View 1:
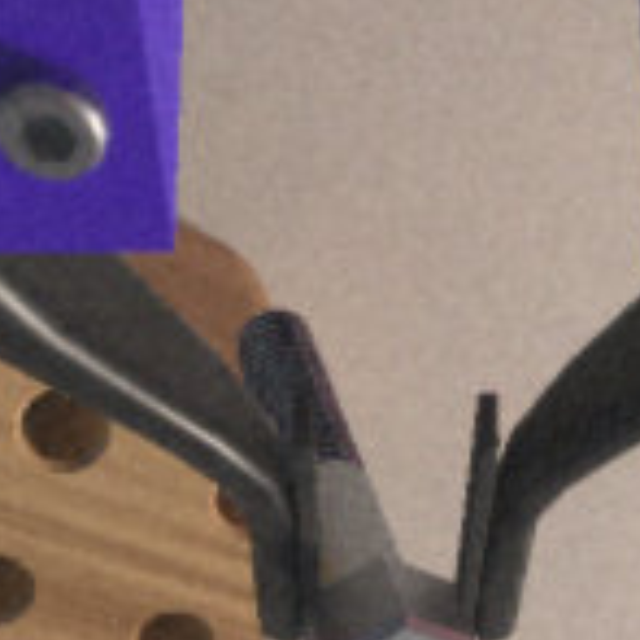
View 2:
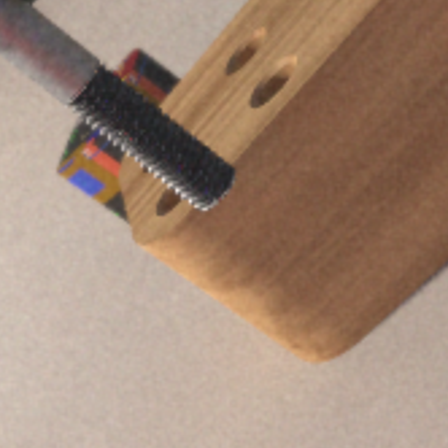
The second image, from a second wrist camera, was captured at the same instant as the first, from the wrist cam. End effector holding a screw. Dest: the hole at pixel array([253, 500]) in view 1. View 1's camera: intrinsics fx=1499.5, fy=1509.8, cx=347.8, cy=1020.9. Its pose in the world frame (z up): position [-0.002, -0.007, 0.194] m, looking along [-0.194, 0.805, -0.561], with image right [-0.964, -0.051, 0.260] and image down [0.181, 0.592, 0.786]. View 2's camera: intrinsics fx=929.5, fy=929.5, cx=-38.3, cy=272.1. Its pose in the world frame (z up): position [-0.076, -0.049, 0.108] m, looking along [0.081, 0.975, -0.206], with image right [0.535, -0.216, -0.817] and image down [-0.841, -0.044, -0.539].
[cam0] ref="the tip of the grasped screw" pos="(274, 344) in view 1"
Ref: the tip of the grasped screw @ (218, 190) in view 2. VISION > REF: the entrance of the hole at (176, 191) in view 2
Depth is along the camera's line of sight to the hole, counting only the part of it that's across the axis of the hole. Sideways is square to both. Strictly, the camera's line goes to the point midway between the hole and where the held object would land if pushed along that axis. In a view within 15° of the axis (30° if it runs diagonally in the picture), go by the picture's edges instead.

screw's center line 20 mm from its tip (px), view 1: (317, 463)
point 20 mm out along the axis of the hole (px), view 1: (297, 618)
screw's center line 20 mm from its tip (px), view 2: (111, 106)
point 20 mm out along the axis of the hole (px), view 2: (79, 120)
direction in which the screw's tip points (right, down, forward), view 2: [0.80, 0.57, 0.20]
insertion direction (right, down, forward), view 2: [0.82, 0.54, 0.21]
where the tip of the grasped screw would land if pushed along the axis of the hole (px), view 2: (225, 196)
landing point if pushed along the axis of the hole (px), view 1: (270, 337)
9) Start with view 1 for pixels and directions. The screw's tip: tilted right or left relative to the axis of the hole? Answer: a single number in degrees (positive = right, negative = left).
1.9
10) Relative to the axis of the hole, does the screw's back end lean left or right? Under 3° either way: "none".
none
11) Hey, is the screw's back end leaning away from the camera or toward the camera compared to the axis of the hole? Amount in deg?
toward, 0.7°
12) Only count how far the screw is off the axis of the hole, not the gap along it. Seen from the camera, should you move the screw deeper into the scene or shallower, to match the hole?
Deeper
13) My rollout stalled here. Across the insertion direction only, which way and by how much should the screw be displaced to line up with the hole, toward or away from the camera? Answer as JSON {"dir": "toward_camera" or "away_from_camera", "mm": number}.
{"dir": "away_from_camera", "mm": 17}
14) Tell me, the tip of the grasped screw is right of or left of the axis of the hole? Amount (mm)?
right, 8 mm
